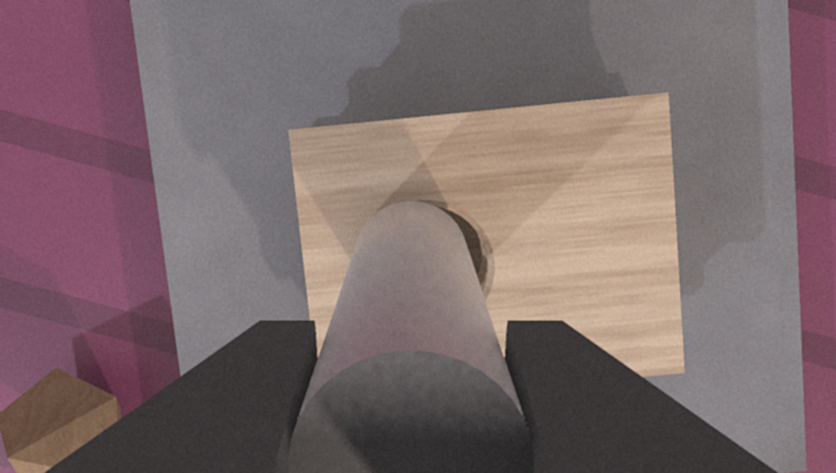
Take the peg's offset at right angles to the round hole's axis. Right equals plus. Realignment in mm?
3 mm
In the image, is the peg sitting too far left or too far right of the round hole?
Left
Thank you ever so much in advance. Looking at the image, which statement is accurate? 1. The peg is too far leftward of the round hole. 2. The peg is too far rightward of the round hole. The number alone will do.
1
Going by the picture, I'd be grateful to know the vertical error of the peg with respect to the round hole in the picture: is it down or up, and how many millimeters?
Up, 3 mm
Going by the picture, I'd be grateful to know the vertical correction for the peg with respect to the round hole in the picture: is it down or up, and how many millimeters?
Down, 3 mm
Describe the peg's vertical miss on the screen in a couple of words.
Too far up
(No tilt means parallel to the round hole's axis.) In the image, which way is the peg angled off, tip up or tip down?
Tip up
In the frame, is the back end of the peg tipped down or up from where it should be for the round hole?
down
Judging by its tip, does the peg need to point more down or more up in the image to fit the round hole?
down
